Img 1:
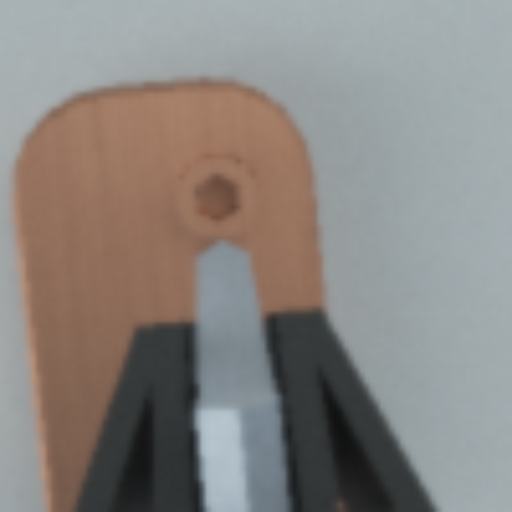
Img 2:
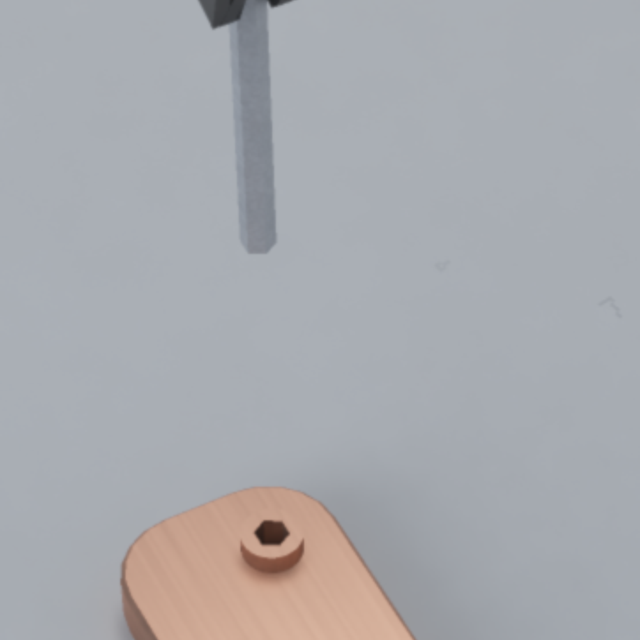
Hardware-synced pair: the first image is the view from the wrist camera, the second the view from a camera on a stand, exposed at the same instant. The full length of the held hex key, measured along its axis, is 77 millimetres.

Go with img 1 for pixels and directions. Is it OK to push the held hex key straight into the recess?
Yes. It's lined up and straight, so slide it straight in.
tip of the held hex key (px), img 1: (224, 269)
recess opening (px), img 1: (217, 197)
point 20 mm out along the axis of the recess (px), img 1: (219, 216)
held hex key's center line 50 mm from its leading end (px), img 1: (234, 368)
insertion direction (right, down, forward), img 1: [-0.08, -0.13, 0.99]
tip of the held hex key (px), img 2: (258, 243)
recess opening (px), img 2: (271, 533)
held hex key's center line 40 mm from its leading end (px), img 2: (248, 34)
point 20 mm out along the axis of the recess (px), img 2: (268, 450)
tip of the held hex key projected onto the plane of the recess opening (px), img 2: (271, 532)
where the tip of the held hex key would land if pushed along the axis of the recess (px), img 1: (217, 196)
